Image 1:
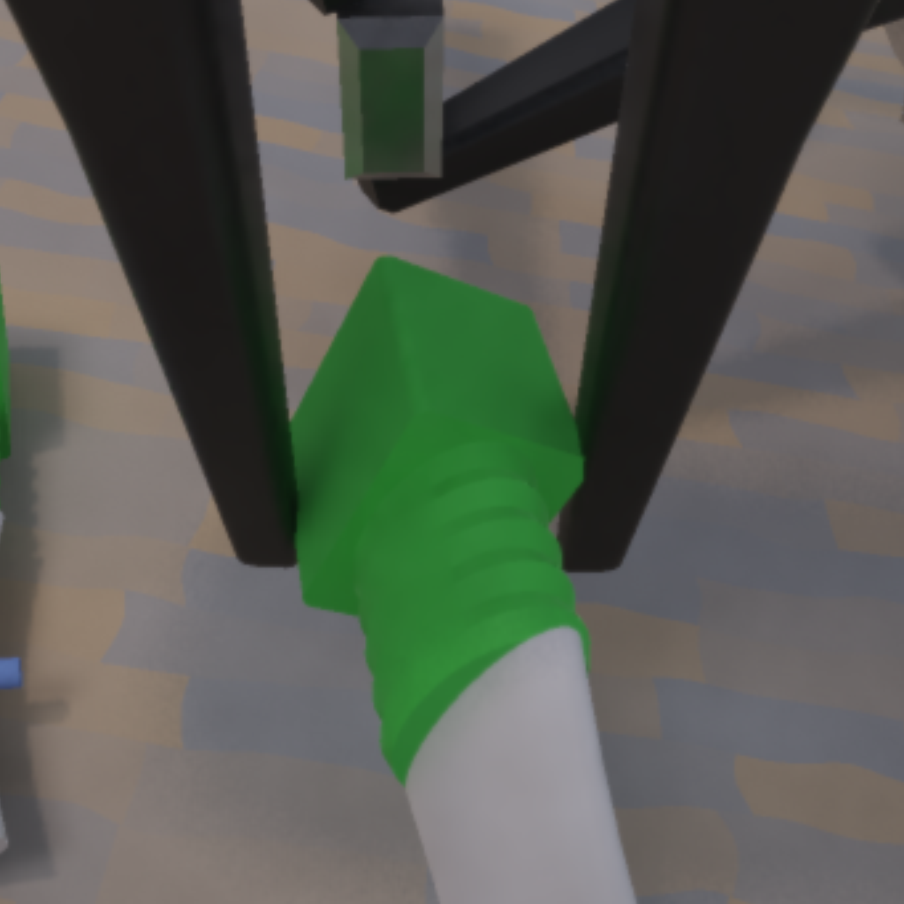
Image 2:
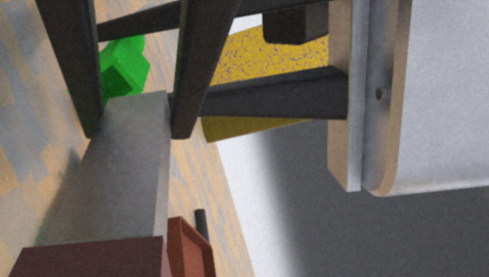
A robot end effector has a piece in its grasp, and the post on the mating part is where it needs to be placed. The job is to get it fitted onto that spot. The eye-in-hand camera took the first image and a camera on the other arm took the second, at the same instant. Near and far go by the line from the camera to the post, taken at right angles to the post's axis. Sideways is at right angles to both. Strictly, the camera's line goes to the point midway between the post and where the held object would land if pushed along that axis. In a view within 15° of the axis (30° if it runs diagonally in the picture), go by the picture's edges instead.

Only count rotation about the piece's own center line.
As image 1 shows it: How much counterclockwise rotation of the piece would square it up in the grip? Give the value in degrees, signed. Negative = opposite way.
27
